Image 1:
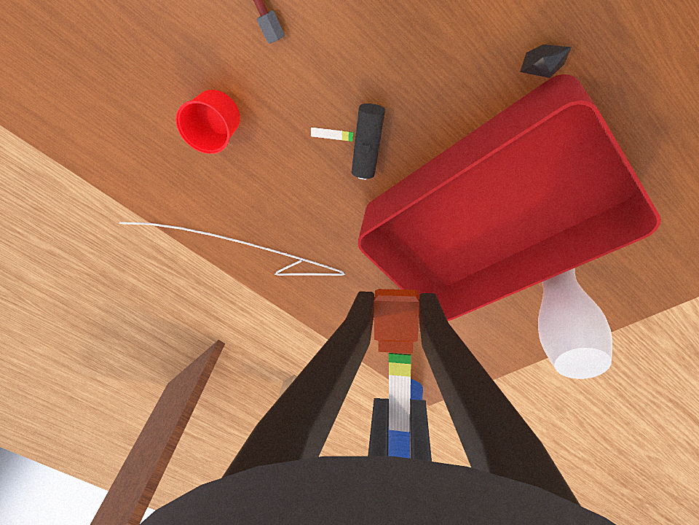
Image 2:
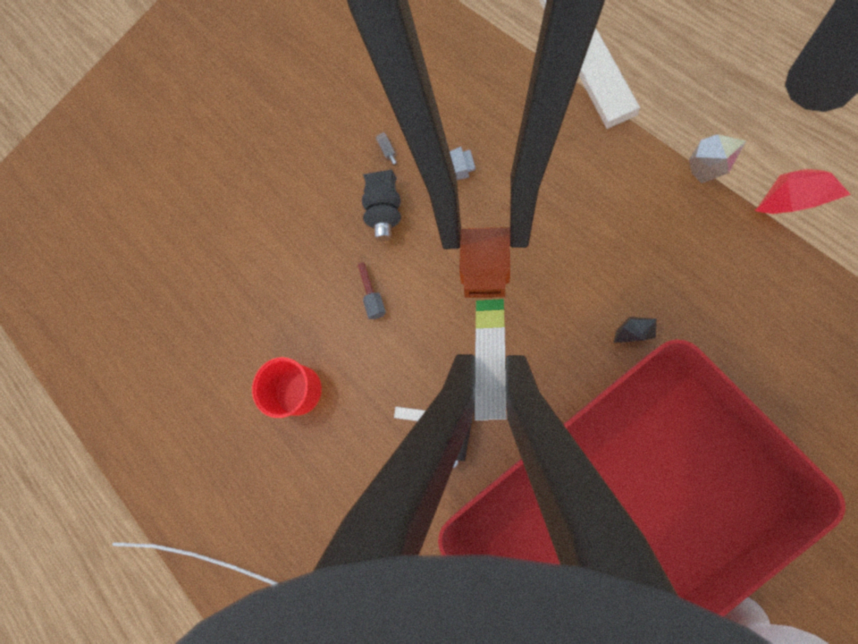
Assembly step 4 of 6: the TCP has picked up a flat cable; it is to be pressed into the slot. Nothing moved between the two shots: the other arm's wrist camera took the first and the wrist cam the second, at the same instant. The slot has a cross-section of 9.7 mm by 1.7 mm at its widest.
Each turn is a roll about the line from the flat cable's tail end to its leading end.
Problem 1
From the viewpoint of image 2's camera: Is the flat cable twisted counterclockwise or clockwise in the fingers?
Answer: Counterclockwise
